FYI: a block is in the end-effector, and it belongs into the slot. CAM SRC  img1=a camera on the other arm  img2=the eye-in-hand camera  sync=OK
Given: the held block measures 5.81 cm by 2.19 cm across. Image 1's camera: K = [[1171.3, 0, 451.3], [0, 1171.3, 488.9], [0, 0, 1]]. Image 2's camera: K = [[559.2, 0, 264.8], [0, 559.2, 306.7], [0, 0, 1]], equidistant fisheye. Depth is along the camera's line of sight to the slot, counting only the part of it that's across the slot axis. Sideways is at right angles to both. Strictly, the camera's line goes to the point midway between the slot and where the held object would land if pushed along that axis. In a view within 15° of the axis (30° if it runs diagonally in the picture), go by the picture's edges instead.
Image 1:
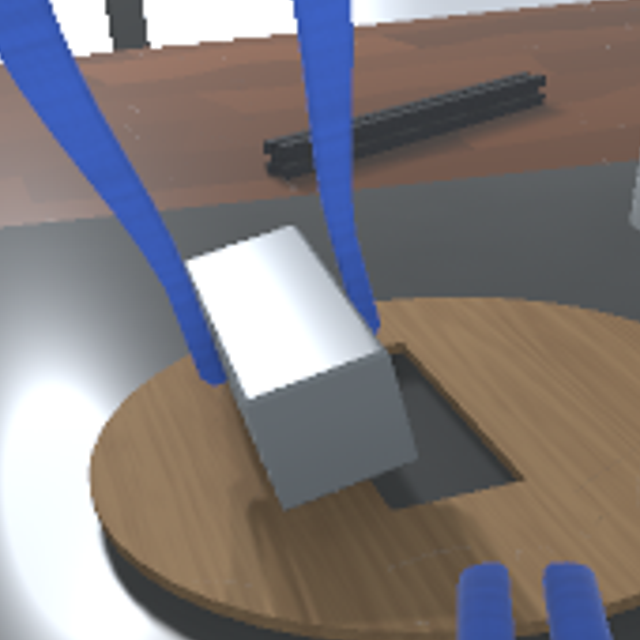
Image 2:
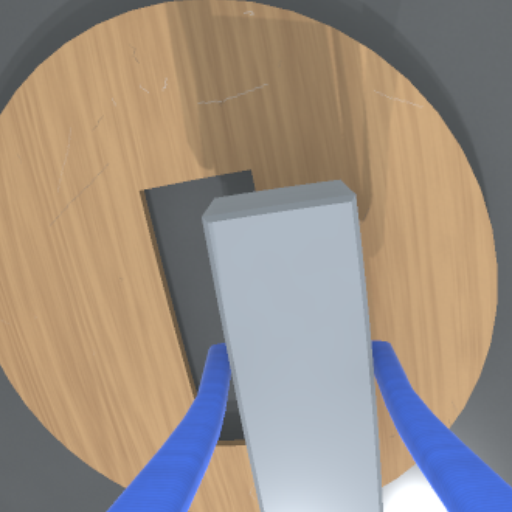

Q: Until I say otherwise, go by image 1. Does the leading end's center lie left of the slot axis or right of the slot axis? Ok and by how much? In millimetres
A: left, 15.4 mm
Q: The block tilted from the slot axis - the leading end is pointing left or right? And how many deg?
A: right, 11 degrees
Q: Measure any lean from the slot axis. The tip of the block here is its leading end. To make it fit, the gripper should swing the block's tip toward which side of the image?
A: Left
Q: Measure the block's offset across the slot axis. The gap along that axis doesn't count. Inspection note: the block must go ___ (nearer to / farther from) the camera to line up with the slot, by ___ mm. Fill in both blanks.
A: Farther from, 0.9 mm
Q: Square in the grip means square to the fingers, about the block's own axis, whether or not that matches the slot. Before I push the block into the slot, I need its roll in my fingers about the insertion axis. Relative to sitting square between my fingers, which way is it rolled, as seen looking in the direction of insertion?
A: Counterclockwise
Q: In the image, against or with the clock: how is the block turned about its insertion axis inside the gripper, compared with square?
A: against the clock
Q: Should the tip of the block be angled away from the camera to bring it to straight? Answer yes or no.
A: no
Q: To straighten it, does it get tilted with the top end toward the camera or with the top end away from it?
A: Top away
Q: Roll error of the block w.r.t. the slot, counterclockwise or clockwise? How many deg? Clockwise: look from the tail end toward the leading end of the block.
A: clockwise, 2 degrees
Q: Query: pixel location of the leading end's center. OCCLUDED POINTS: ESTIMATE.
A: (307, 403)
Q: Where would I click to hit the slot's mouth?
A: (397, 415)
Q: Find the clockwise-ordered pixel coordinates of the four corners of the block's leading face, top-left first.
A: (221, 357), (321, 320), (413, 461), (289, 509)
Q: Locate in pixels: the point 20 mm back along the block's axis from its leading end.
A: (272, 301)
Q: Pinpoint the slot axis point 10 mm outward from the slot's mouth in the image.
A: (394, 363)
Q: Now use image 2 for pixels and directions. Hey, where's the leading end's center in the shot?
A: (299, 341)
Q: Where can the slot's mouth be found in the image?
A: (226, 324)
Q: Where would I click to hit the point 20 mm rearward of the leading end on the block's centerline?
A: (305, 391)
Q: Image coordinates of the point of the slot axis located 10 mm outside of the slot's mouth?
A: (211, 346)
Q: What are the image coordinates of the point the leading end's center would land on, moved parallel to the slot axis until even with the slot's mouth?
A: (302, 332)
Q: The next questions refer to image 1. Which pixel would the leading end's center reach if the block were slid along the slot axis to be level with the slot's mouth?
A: (309, 424)
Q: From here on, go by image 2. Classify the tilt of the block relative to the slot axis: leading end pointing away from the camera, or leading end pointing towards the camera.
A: away
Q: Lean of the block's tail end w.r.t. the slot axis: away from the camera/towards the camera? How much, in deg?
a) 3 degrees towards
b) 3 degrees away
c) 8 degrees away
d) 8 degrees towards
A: d
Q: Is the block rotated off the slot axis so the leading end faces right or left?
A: left
